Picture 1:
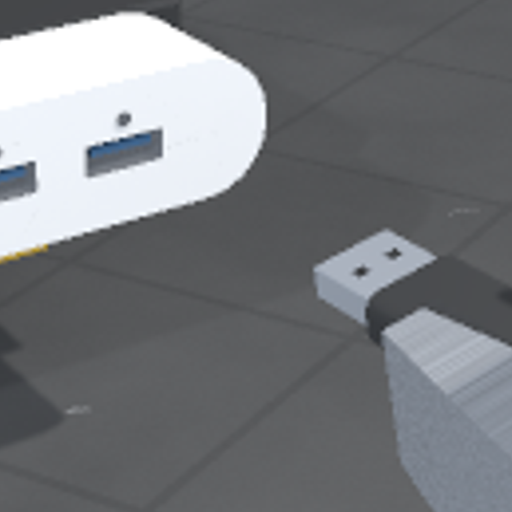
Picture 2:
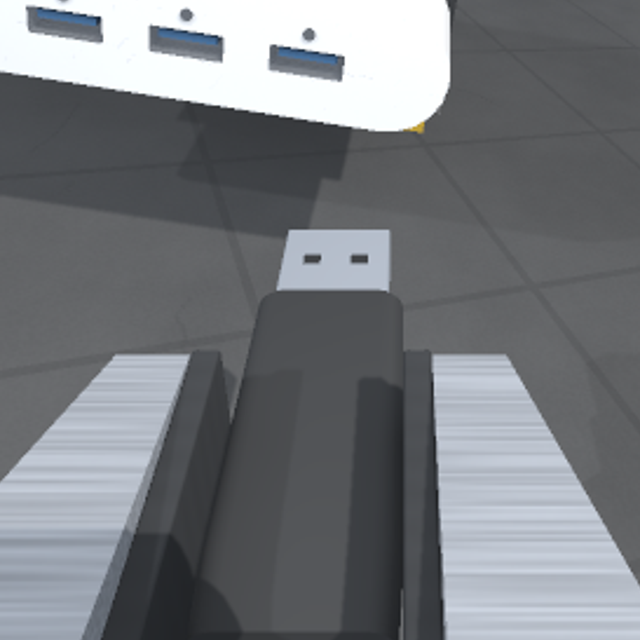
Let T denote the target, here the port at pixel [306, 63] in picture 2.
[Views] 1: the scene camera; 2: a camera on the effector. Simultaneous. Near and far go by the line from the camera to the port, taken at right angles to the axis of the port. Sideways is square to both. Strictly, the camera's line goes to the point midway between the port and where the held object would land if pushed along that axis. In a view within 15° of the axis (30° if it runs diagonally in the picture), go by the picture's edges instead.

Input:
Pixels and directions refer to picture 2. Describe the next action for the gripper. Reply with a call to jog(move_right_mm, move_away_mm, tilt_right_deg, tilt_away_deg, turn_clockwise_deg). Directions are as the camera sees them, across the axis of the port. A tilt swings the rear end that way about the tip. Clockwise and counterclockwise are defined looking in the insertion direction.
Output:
jog(-11.4, -2.4, -3, 0, 9)
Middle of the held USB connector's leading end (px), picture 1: (352, 262)
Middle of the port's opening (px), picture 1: (124, 153)
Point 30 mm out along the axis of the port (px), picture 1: (237, 227)
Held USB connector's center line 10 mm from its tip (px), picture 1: (401, 290)
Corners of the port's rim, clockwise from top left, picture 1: (84, 147), (162, 127), (163, 158), (86, 179)
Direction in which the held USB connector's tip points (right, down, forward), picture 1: [-0.62, -0.19, 0.76]
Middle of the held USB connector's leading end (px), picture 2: (340, 243)
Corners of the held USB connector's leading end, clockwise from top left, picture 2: (288, 228), (390, 228), (390, 258), (291, 258)
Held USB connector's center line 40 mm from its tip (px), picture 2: (302, 575)
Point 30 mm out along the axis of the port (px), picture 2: (269, 157)
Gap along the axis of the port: 40.1 mm
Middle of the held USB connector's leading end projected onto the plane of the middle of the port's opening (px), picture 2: (369, 95)
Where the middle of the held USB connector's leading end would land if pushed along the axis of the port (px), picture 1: (193, 161)
